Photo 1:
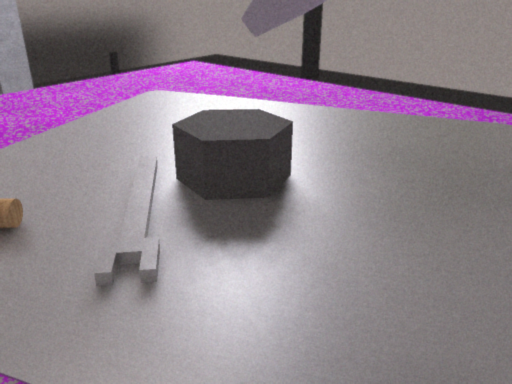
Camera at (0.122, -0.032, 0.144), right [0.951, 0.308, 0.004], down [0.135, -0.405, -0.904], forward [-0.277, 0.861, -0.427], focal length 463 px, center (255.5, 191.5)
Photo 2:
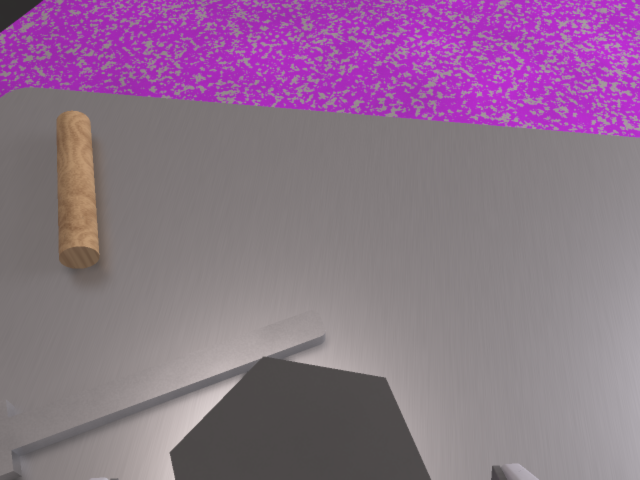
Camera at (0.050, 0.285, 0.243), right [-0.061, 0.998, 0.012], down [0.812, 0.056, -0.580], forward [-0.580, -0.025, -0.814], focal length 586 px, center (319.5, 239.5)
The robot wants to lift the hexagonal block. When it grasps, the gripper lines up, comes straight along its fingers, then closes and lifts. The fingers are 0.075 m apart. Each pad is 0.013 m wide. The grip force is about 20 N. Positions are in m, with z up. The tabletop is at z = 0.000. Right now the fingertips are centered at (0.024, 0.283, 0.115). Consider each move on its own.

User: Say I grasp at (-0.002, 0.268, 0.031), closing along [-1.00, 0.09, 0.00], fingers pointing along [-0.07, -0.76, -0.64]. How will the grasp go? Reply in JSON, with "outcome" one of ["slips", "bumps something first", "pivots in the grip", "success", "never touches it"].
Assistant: {"outcome": "bumps something first"}

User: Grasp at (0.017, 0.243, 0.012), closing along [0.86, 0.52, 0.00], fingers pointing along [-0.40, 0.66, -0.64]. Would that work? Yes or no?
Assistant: No

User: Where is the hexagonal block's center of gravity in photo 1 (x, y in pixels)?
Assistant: (233, 150)
